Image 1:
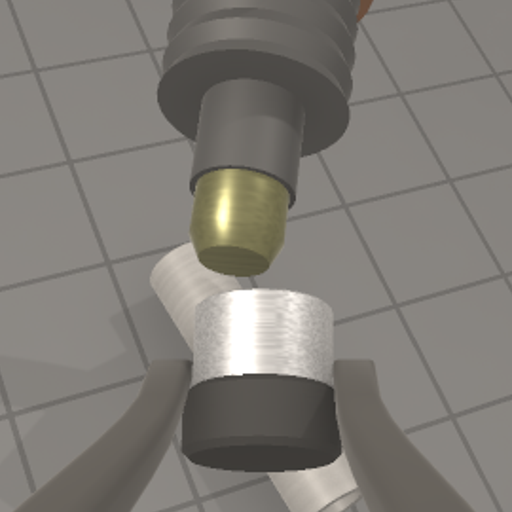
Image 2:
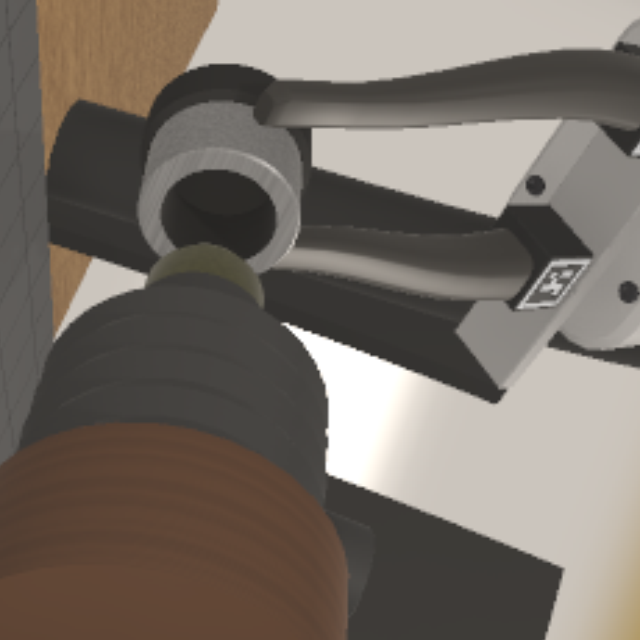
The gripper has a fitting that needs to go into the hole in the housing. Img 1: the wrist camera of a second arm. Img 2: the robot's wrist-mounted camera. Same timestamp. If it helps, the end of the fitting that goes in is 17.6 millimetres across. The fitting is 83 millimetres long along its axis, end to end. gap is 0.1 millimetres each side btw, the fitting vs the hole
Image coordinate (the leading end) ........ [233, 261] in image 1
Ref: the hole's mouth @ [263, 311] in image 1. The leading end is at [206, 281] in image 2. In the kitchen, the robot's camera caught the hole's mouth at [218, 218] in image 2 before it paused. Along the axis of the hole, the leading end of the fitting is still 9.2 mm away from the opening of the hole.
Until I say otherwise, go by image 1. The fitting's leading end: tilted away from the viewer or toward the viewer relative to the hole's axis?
toward
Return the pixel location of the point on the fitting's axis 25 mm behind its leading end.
[249, 143]
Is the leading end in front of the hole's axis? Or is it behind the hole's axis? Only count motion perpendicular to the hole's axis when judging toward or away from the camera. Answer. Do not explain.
in front
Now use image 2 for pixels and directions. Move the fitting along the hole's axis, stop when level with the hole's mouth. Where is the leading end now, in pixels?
[211, 246]
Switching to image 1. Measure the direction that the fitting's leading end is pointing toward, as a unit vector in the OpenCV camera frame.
[-0.09, 0.93, -0.35]
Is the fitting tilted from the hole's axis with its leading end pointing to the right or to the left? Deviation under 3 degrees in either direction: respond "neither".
left
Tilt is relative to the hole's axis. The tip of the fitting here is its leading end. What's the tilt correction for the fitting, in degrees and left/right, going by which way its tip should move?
6° right
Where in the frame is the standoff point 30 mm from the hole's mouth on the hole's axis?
[265, 161]
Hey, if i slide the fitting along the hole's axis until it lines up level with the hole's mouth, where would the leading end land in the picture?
[232, 309]
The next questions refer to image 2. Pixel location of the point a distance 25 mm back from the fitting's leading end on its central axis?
[189, 376]
